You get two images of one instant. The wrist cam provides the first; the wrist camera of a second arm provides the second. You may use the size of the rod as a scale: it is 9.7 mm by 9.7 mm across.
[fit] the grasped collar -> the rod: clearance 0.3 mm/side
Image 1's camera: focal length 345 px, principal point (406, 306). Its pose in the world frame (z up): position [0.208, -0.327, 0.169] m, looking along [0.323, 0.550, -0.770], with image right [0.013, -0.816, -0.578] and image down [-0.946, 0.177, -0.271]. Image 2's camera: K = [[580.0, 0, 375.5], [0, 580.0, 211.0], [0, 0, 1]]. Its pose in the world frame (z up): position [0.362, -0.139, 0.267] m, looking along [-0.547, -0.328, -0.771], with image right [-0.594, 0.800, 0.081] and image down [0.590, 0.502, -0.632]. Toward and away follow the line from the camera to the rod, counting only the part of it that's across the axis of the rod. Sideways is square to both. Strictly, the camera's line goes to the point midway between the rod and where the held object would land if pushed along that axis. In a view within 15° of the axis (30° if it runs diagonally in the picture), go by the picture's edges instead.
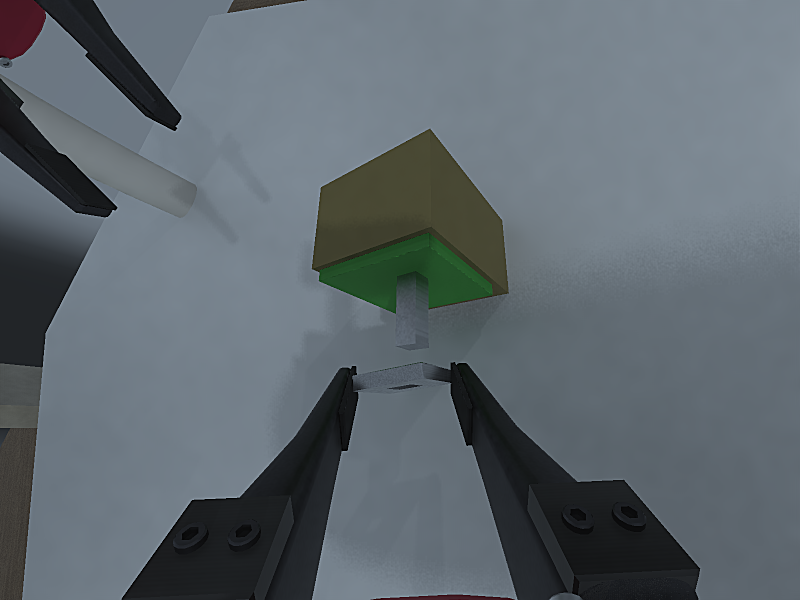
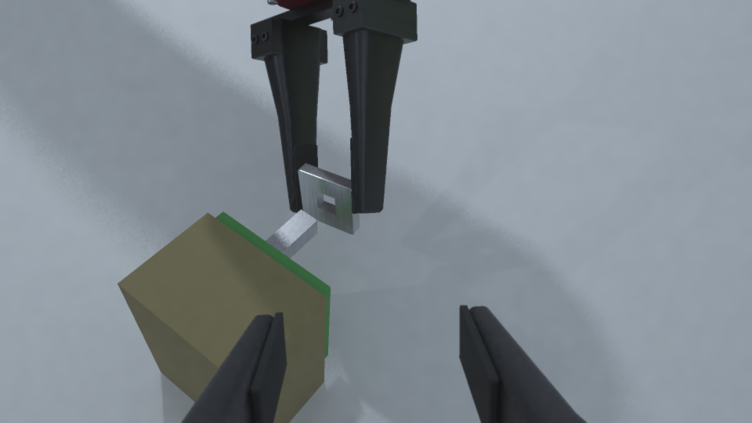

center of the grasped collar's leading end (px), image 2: (326, 203)
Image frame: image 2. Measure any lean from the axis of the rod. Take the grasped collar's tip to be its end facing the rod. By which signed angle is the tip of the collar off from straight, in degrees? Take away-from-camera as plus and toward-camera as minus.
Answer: -6.3°
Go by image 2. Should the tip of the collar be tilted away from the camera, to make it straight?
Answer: Yes
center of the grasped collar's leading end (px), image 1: (403, 372)
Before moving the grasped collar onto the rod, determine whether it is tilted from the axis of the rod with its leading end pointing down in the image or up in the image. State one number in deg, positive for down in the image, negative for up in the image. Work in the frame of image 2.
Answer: 3.7
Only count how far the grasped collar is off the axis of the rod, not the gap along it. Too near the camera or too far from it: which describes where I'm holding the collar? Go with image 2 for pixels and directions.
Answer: Too near the camera.
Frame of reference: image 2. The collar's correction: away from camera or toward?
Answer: Away from the camera.
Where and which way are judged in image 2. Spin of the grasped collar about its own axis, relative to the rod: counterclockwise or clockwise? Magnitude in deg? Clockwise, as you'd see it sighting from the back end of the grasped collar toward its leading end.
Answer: clockwise, 8.5 degrees
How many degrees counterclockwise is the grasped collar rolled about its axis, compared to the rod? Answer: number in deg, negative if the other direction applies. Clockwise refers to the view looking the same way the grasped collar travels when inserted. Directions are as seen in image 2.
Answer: -8.5
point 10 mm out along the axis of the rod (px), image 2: (323, 208)
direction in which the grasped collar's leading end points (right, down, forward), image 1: [-0.11, -0.94, 0.33]
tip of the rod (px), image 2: (309, 221)
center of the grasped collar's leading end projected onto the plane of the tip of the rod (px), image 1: (403, 345)
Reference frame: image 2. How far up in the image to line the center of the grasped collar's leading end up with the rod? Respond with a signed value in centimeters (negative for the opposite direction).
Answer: -0.10
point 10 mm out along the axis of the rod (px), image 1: (411, 372)
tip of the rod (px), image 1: (412, 347)
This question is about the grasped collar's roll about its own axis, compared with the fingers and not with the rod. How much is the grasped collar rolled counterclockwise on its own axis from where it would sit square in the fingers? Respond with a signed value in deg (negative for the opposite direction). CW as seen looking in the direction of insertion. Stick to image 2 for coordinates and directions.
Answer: 27.2
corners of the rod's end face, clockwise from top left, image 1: (395, 346), (415, 343), (428, 347), (409, 350)
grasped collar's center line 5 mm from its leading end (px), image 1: (404, 385)
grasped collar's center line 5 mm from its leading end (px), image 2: (331, 196)
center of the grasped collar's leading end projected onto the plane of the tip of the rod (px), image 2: (310, 216)
